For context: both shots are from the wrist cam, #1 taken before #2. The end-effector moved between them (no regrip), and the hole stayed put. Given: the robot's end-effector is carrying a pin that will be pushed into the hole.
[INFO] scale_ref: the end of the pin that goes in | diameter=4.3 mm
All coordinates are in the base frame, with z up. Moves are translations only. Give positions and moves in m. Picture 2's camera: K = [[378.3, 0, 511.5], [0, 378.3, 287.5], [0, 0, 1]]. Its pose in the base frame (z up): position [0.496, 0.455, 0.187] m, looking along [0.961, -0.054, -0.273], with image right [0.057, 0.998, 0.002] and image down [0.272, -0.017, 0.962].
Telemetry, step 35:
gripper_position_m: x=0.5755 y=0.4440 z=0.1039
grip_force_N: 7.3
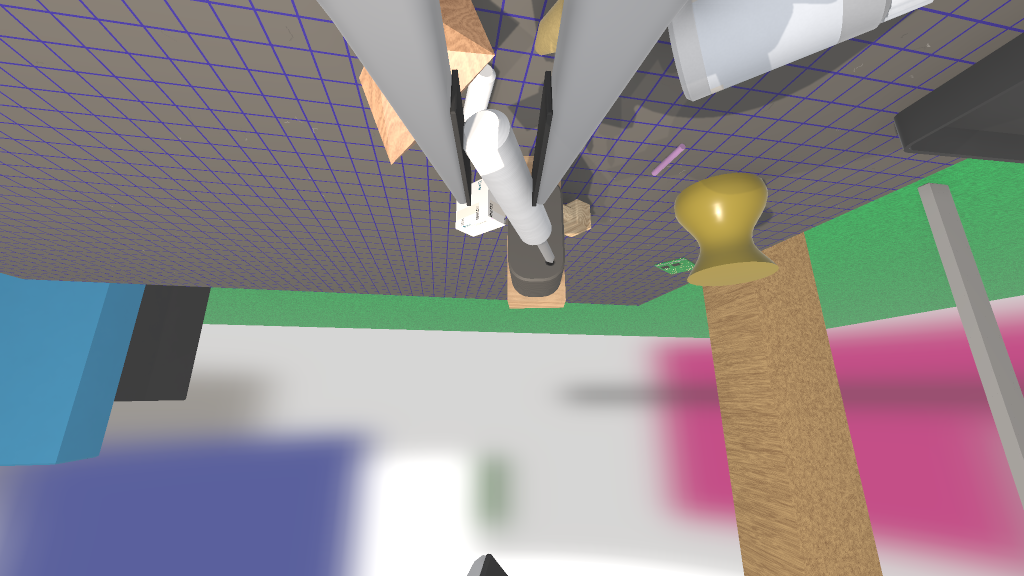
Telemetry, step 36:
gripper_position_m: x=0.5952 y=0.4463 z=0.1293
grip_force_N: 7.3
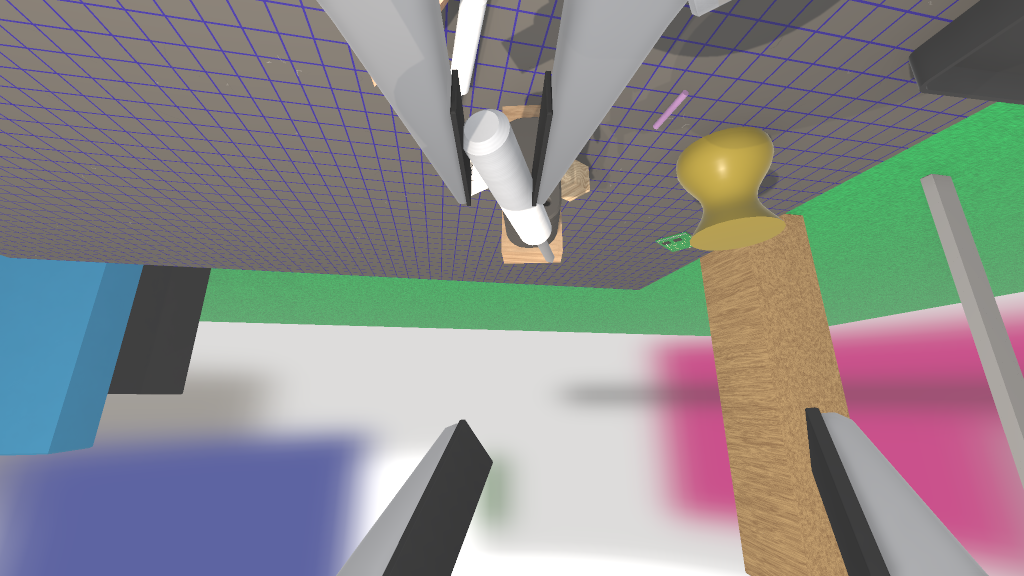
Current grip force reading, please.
7.3 N
